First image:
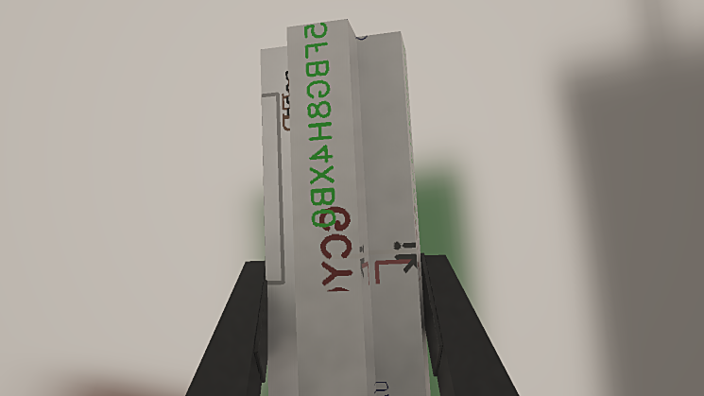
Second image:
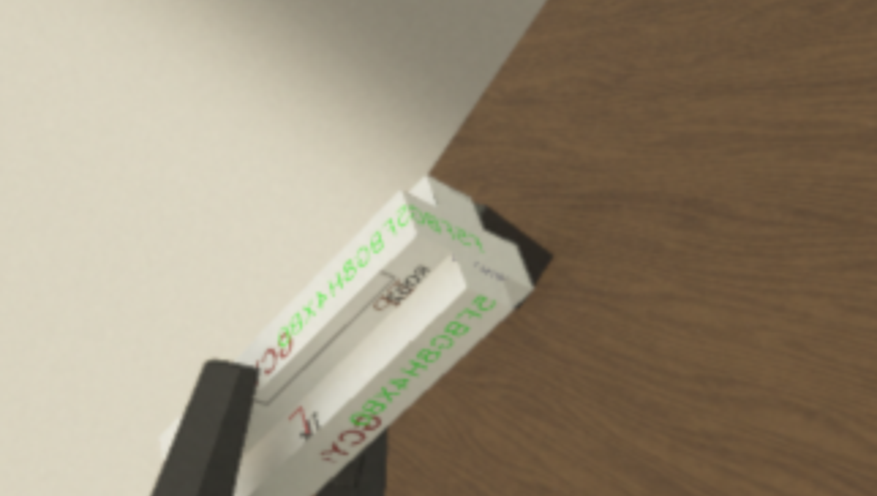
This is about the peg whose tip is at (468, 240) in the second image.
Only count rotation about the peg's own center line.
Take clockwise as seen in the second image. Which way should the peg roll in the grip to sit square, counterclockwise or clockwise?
Counterclockwise
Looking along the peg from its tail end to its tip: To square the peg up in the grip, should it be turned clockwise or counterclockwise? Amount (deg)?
Clockwise, 12.2°
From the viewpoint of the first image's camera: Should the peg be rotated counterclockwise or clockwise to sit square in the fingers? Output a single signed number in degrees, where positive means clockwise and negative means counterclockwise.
+12.2
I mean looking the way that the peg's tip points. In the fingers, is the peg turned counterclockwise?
Yes
